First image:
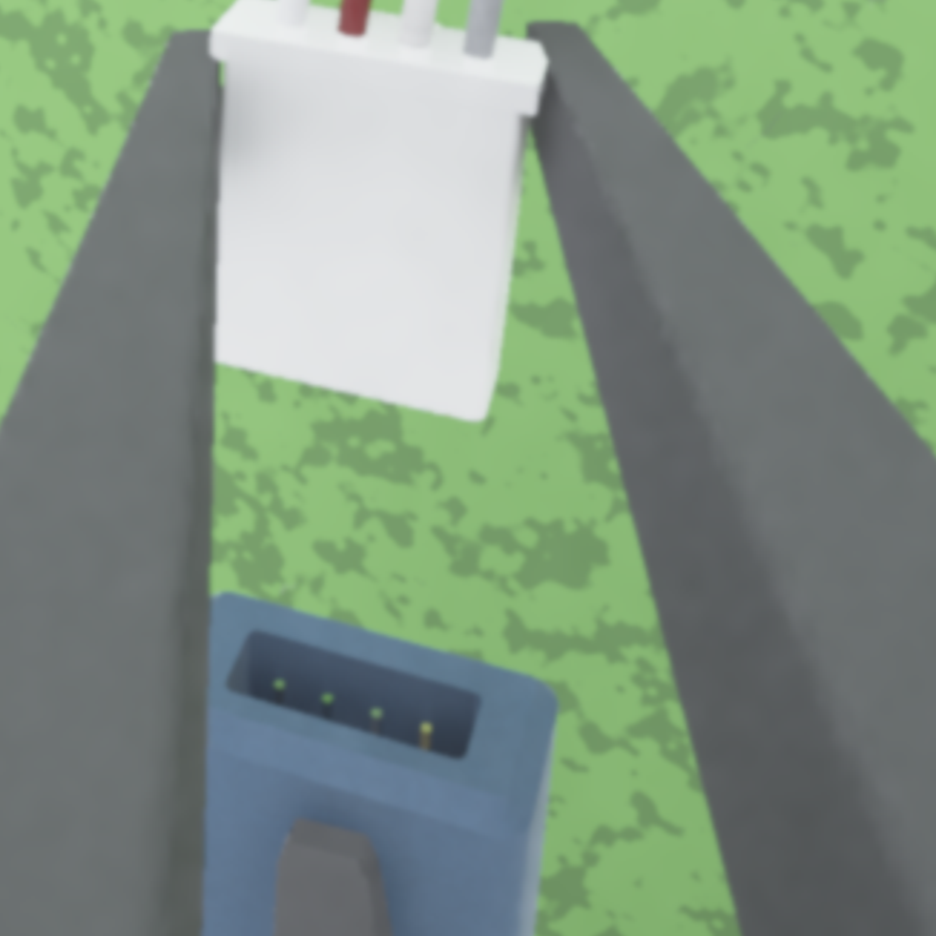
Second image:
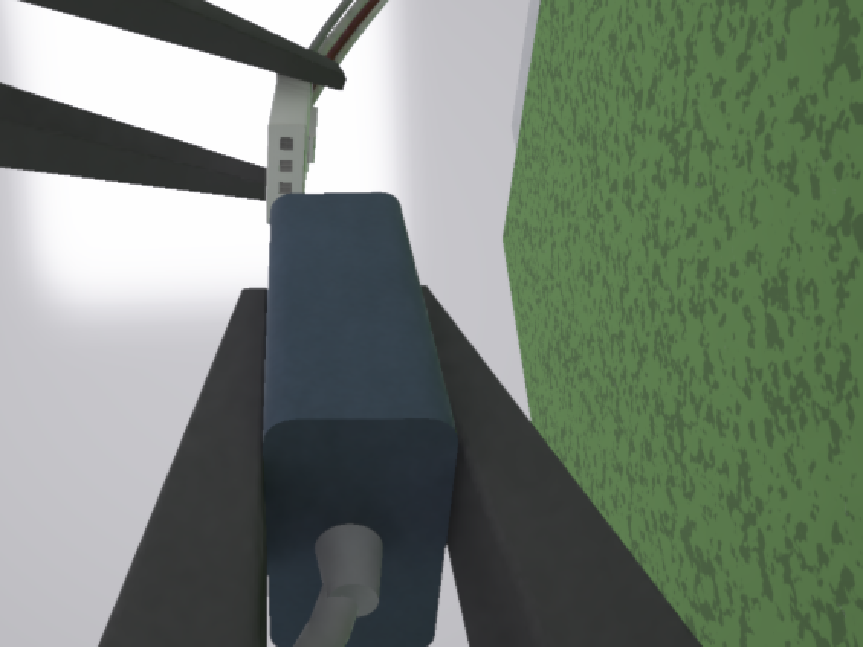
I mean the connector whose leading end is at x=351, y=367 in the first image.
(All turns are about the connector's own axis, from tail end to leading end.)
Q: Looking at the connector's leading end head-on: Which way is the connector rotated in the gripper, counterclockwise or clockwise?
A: Counterclockwise

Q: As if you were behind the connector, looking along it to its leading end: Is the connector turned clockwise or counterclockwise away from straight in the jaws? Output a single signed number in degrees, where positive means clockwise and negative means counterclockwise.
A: 16

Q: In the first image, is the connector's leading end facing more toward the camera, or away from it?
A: Away

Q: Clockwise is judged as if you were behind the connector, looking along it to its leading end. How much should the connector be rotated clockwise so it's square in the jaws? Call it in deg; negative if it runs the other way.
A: -16

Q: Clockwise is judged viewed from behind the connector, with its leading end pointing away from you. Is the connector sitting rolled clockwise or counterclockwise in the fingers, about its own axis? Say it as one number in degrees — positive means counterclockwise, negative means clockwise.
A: -16
